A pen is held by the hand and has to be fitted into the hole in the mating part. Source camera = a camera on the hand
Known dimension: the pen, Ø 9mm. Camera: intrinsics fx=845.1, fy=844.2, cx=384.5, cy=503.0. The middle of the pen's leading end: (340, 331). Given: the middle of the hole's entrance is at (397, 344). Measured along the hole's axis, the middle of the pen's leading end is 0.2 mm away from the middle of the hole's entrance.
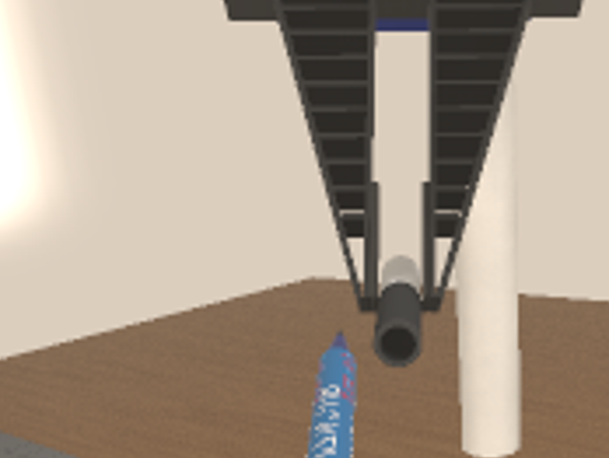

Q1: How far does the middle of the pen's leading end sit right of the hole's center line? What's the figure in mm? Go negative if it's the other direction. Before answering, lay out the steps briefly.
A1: Leading end at (340, 331), hole at (397, 344)
Gap along the axis ≈ 0.2 mm
Pushed straight in, it lands at (340, 331)
Its miss has a component of 58.4 px left
Scale that way ≈ 3.83 px/mm
Offset = 58.4 / 3.83 = 15.2 mm
=> -15.2

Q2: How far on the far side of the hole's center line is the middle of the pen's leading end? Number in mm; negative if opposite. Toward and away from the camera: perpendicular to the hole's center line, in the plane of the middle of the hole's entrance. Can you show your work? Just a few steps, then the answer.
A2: Leading end at (340, 331), hole at (397, 344)
Gap along the axis ≈ 0.2 mm
Pushed straight in, it lands at (340, 331)
Its miss has a component of 4.9 px toward the camera
Scale that way ≈ 3.7 px/mm
Offset = 4.9 / 3.7 = 1.3 mm
=> -1.3

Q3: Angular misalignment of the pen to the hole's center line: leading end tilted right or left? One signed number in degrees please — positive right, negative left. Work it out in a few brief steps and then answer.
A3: Leading end at (340, 331)
50 mm back along its center line: (332, 423)
If it were straight, that would be at (322, 404)
The difference has a component of 12.0 px right
At about 4.78 px/mm, that's 12.0 / 4.78 = 2.5 mm
Its rear end leans asin(2.5 / 50) = 3° that way, so its leading end points left
=> -3

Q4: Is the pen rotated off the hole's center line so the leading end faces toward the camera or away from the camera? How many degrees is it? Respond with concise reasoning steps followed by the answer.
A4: Leading end at (340, 331)
50 mm back along its center line: (332, 423)
If it were straight, that would be at (322, 404)
The difference has a component of 17.8 px away from the camera
At about 4.38 px/mm, that's 17.8 / 4.38 = 4.1 mm
Its rear end leans asin(4.1 / 50) = 5° that way, so its leading end points toward the camera
=> 5° toward

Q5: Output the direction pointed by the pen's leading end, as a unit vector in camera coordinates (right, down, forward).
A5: [-0.01, -0.56, 0.83]
